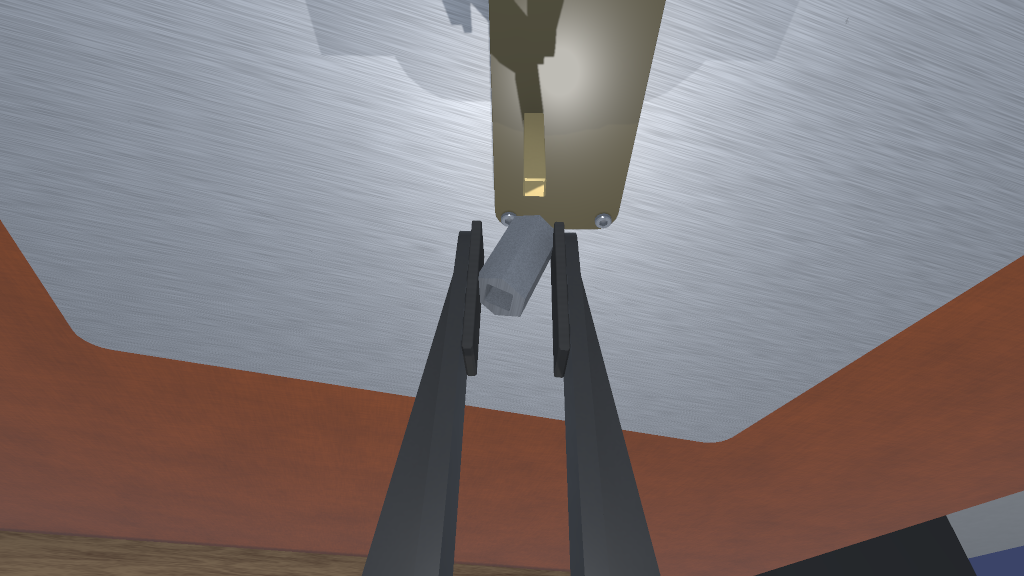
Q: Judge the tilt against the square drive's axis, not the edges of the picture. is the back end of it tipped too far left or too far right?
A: left
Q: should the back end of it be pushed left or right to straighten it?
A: right
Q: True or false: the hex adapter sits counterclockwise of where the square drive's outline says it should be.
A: False.
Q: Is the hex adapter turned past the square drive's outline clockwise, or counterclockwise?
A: clockwise
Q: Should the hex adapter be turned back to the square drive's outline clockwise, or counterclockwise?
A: counterclockwise
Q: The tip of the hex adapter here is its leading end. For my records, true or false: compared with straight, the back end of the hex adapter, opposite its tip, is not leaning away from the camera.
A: True
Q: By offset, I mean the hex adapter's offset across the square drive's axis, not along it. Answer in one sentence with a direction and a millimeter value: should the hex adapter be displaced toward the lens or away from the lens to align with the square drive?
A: It should be displaced 2.4 mm toward the lens.
